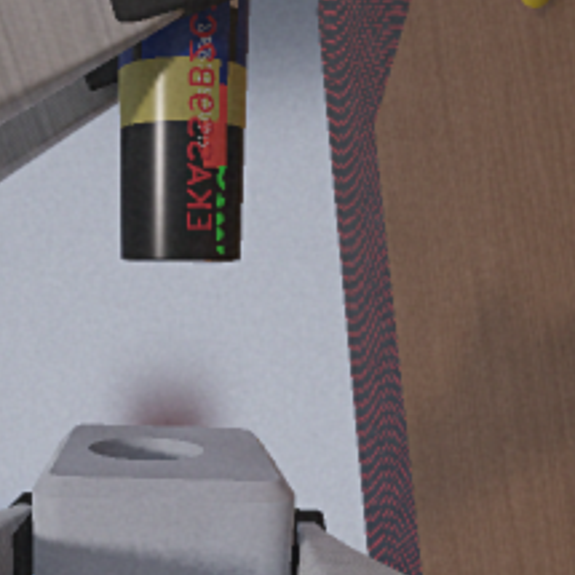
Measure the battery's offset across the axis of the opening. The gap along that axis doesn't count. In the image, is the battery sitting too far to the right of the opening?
Yes
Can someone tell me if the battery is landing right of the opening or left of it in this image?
It's landing right of it.
